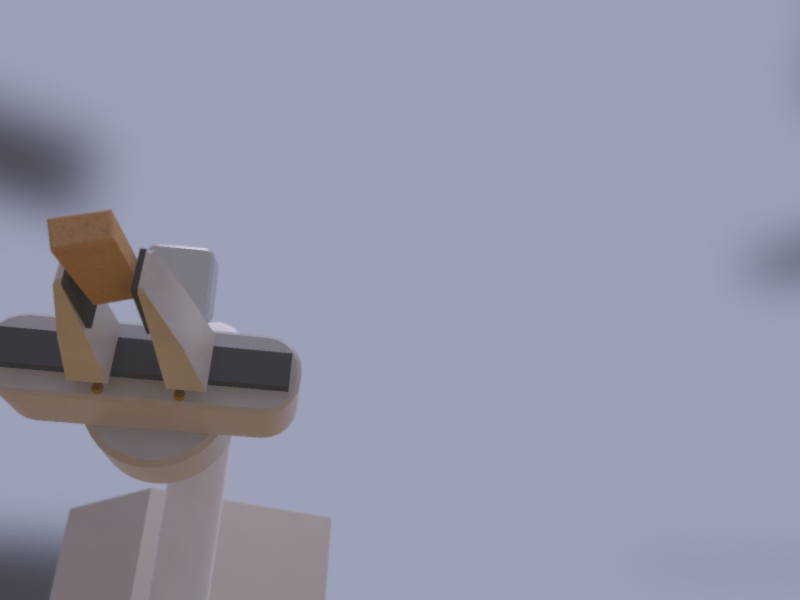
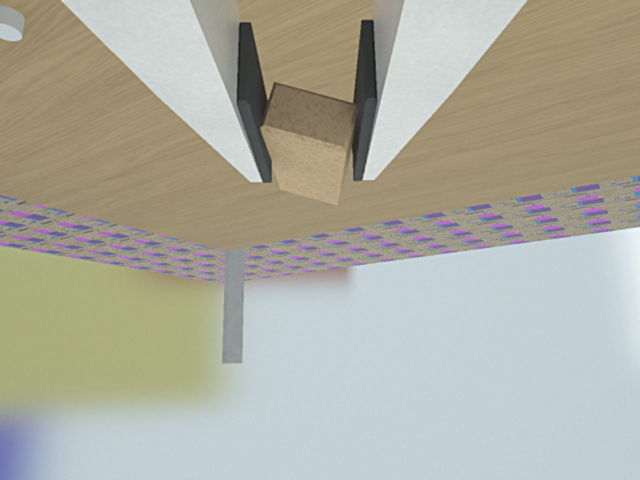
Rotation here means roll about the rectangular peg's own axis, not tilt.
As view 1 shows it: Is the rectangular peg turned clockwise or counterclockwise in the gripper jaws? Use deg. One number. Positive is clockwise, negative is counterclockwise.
-17

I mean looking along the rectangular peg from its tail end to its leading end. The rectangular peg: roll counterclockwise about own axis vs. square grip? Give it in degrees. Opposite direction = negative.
-17

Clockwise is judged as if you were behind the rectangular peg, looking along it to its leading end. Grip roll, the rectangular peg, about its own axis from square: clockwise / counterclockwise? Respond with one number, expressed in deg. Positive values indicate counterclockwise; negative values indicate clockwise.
-17
